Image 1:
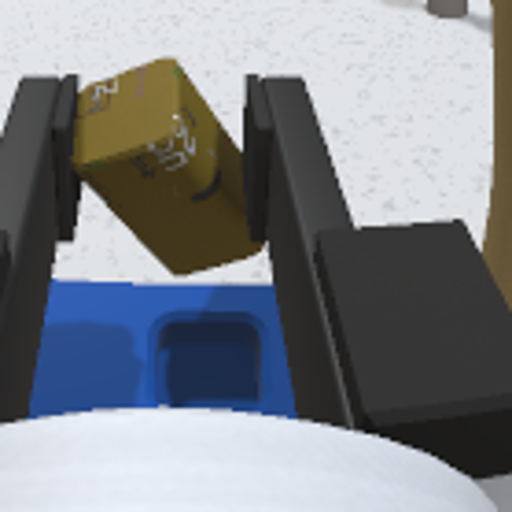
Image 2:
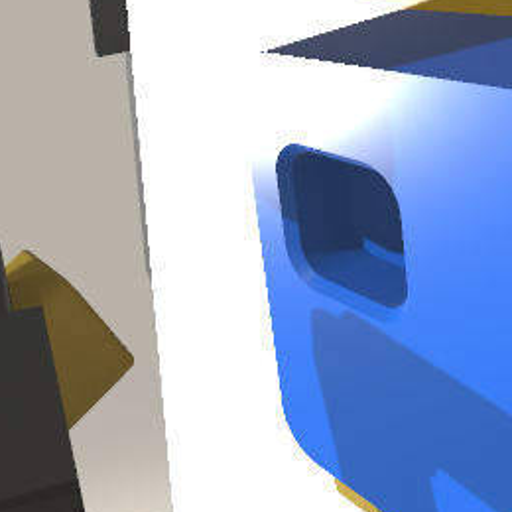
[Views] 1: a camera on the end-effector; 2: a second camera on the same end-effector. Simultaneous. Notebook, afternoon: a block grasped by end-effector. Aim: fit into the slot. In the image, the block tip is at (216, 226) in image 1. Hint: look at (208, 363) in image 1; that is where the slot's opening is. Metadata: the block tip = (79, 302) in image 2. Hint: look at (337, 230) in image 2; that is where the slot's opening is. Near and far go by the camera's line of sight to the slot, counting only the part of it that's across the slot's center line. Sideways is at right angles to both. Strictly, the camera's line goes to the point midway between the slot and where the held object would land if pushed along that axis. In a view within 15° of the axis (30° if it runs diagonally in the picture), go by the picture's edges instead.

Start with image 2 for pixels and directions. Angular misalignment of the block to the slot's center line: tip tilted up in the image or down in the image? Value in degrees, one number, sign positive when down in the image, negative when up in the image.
-23

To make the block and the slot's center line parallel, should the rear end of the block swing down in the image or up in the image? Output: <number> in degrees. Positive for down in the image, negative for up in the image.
-23

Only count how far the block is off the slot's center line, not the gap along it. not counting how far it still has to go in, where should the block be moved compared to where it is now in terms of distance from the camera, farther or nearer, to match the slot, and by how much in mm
nearer, 8 mm

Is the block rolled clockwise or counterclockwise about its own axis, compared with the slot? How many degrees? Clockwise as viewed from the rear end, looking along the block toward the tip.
2 degrees counterclockwise

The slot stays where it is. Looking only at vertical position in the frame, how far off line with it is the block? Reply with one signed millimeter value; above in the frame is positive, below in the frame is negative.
+4 mm

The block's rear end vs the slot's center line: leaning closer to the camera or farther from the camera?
Farther

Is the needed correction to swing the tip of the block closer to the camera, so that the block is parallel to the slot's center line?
No

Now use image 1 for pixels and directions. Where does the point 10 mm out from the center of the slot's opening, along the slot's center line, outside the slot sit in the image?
(210, 344)

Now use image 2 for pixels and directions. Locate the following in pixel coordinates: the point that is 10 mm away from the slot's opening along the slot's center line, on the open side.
(287, 250)

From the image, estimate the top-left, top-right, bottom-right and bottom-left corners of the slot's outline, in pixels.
(280, 148), (387, 179), (401, 322), (295, 272)

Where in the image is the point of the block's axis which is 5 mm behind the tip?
(56, 325)

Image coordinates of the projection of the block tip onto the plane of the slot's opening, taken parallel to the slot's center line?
(300, 218)

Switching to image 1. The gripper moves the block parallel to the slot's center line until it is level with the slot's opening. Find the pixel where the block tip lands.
(207, 329)

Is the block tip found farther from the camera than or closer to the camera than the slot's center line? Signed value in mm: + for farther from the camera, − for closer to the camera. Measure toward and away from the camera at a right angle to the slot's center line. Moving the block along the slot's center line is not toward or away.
8

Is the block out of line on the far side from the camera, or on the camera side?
On the far side from the camera, 8 mm.
